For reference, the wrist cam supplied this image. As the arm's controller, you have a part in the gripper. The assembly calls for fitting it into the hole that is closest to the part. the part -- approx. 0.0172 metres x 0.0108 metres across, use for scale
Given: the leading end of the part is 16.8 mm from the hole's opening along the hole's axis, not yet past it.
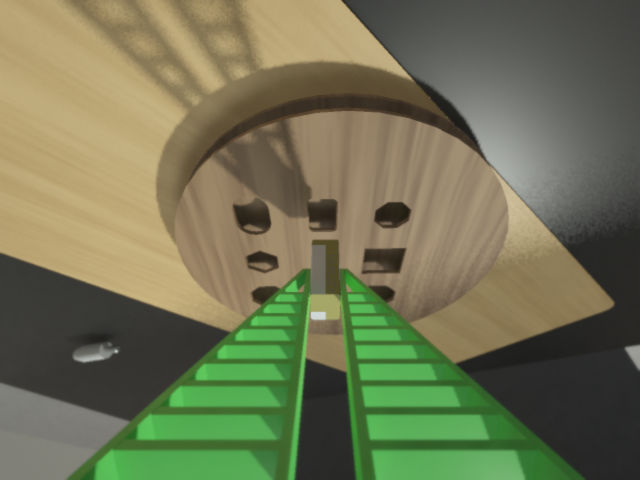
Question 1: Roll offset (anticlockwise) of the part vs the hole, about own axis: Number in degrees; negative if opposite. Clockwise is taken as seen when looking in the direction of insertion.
0
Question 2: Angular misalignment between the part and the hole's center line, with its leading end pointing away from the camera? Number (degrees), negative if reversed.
0
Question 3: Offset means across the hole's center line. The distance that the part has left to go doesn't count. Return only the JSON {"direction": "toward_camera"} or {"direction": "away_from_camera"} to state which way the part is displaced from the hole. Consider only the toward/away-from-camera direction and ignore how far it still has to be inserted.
{"direction": "away_from_camera"}
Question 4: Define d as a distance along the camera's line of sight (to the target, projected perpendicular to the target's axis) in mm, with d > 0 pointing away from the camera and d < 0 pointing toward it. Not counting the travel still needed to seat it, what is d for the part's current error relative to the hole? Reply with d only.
5
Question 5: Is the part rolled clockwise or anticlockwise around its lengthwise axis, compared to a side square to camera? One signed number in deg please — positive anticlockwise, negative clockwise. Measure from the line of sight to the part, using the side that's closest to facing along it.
0
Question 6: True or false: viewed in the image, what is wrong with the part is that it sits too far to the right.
True
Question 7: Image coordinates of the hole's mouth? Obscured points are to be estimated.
(322, 216)
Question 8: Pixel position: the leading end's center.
(325, 253)
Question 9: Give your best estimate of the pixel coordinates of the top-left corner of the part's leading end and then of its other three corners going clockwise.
(311, 239), (338, 239), (337, 266), (312, 266)
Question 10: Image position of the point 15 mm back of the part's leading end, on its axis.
(325, 283)
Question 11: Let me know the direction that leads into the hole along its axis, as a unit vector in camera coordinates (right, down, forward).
[-0.01, -0.73, 0.68]
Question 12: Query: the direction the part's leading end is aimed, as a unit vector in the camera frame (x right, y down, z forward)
[0.00, -0.73, 0.68]
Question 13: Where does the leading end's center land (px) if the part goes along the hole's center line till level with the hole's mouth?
(324, 224)
